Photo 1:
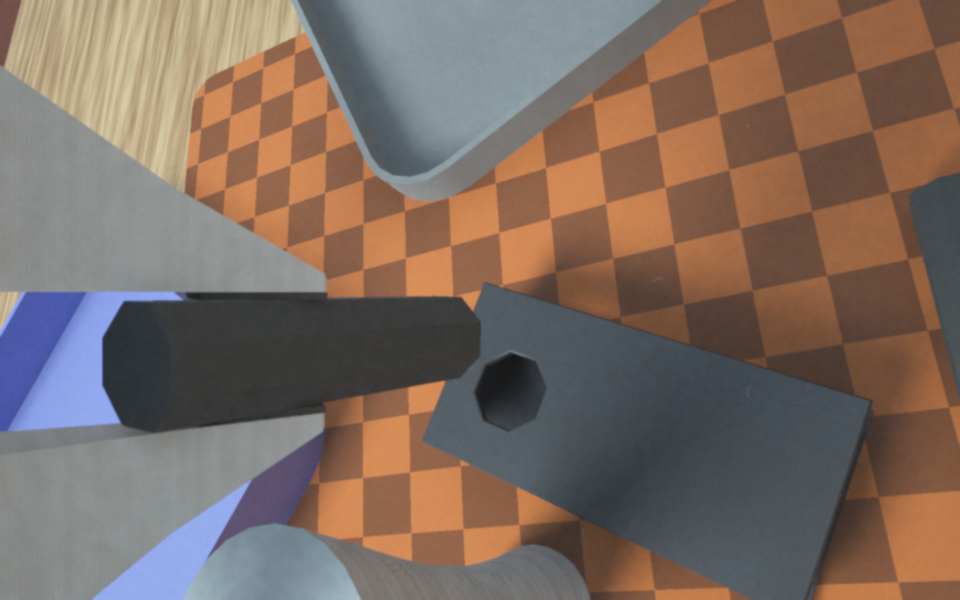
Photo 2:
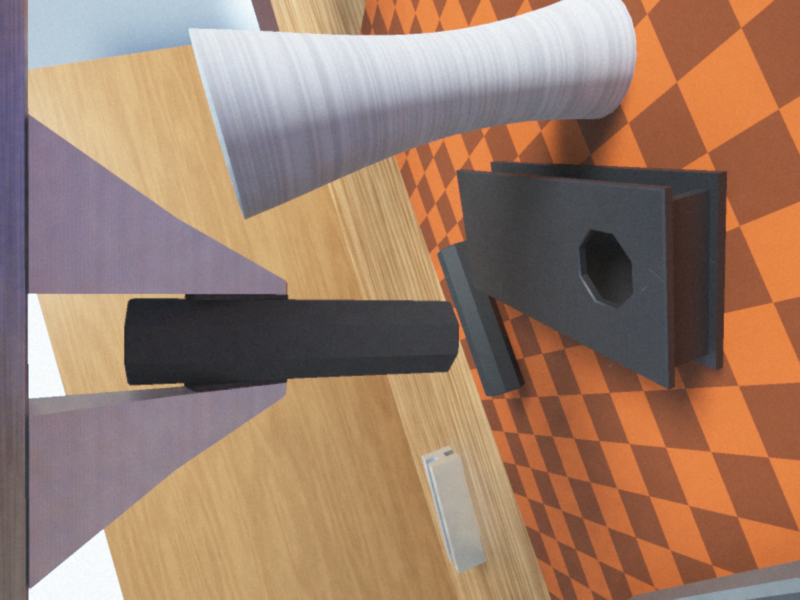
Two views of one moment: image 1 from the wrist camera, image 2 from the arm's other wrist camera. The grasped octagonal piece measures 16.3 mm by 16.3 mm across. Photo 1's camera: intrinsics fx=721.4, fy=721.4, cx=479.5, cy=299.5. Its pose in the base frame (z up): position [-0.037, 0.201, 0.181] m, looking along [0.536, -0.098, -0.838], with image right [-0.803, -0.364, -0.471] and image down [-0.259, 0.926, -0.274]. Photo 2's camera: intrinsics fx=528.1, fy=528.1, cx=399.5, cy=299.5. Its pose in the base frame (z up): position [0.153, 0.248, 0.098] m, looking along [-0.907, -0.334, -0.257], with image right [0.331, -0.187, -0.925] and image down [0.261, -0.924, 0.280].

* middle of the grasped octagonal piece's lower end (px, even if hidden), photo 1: (448, 336)
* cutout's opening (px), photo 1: (509, 390)
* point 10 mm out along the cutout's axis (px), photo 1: (491, 383)
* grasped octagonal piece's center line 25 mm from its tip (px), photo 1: (363, 344)
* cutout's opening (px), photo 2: (603, 269)
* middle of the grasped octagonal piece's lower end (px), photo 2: (444, 335)
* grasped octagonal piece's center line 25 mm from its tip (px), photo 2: (341, 337)
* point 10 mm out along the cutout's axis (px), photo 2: (569, 280)
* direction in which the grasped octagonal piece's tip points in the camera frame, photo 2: [0.94, 0.01, 0.34]
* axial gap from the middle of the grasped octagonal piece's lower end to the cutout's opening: 42.0 mm
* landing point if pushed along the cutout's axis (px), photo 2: (591, 286)
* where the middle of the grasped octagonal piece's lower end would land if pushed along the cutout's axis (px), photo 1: (533, 374)

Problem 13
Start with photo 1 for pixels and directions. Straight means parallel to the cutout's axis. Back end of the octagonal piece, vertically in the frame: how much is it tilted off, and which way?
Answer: 17.3°, down

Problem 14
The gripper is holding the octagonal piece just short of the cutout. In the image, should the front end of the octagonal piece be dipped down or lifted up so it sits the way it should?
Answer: down

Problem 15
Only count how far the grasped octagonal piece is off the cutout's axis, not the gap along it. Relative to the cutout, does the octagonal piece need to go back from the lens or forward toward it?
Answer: Back from the lens, 4.7 mm.

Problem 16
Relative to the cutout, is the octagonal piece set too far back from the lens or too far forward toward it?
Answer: Too far forward toward the lens, 4.7 mm.

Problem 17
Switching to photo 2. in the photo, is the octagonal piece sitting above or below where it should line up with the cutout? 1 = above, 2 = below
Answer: 2

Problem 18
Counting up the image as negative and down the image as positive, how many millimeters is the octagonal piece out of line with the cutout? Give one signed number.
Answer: +3.2 mm
